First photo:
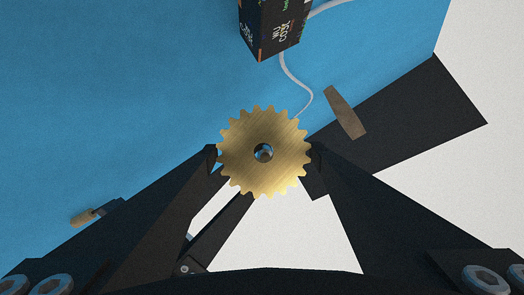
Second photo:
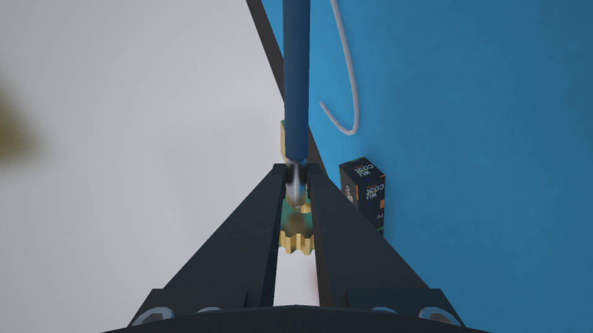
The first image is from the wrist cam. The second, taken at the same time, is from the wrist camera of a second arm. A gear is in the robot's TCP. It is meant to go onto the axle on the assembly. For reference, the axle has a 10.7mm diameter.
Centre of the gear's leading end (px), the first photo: (263, 150)
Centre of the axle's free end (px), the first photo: (265, 157)
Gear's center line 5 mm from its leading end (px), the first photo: (263, 151)
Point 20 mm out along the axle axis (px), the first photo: (265, 162)
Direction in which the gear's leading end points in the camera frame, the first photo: [0.00, -0.12, 0.99]
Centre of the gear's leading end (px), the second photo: (303, 207)
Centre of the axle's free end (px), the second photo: (296, 204)
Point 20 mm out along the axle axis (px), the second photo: (296, 235)
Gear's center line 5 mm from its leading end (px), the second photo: (303, 215)
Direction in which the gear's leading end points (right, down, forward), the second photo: [0.00, -0.94, -0.35]
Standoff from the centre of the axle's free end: 0.0032 m
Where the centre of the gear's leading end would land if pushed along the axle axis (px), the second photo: (303, 202)
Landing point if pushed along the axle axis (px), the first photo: (263, 150)

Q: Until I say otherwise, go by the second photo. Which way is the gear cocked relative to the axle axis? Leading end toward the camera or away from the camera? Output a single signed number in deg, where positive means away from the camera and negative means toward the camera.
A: 0

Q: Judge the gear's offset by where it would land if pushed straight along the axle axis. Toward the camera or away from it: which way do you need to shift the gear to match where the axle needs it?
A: Toward

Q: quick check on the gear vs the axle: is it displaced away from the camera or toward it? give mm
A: away from the camera, 2.6 mm

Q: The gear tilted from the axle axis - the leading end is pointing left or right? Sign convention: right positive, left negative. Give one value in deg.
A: 0

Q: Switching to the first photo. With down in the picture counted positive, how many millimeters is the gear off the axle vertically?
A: -4.6 mm

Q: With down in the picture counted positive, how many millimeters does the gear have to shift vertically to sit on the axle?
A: 4.6 mm
